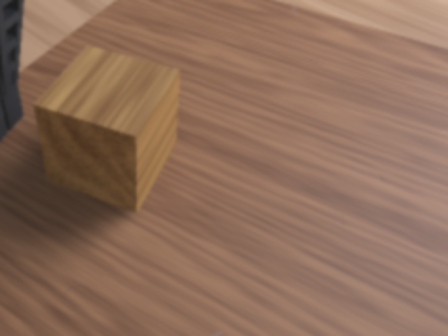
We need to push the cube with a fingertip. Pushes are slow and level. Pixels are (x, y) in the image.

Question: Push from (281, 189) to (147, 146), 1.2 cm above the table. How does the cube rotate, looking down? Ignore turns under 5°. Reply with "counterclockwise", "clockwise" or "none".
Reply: none

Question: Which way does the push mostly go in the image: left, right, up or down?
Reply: left
